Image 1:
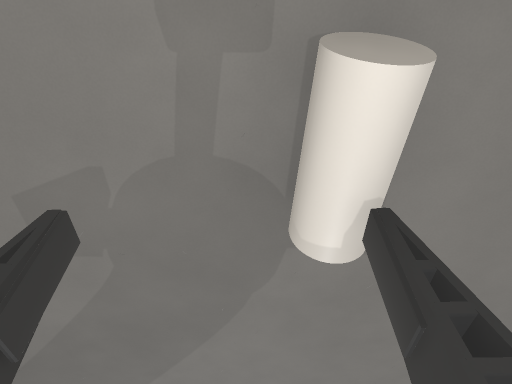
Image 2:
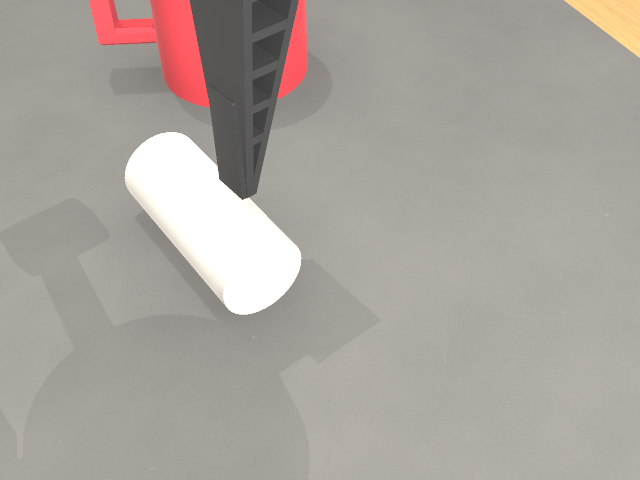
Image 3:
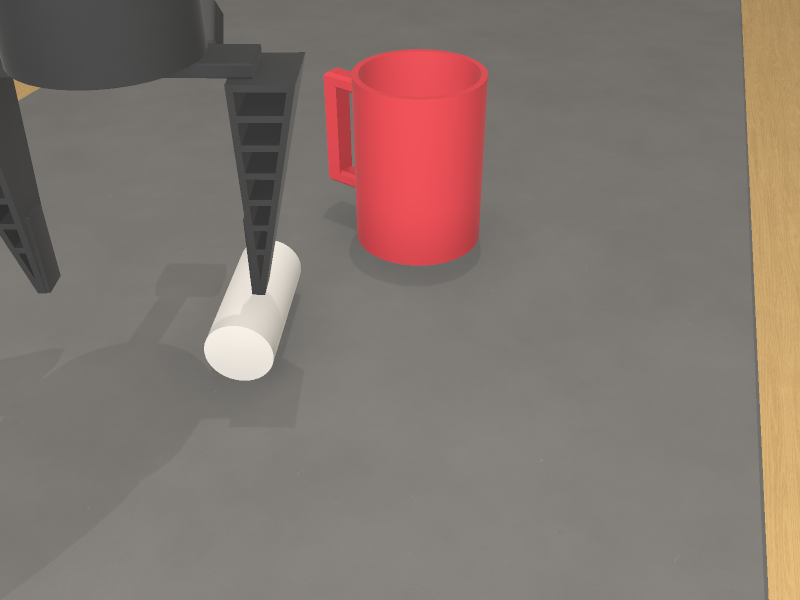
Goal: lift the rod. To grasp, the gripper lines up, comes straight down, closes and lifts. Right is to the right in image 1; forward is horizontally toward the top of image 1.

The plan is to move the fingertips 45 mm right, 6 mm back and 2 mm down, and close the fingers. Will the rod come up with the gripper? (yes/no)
no

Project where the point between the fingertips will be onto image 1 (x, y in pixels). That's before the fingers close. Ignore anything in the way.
(351, 233)

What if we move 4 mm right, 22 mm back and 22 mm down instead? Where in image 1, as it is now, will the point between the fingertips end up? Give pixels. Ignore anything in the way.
(238, 228)

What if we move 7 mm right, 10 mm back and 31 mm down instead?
(243, 192)

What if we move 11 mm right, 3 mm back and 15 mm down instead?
(253, 202)

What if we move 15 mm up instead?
(217, 259)
